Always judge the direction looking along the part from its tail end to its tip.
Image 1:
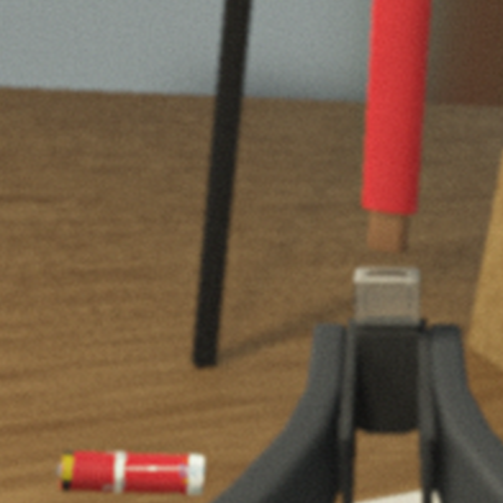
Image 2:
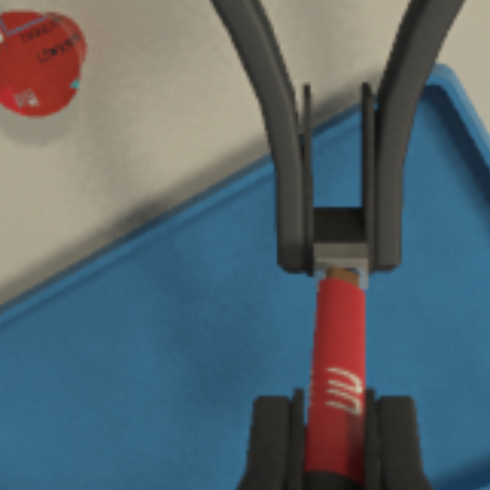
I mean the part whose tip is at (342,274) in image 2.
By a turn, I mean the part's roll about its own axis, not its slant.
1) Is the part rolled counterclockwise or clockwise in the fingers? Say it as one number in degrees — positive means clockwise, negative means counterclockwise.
19.6

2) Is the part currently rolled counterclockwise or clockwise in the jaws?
clockwise
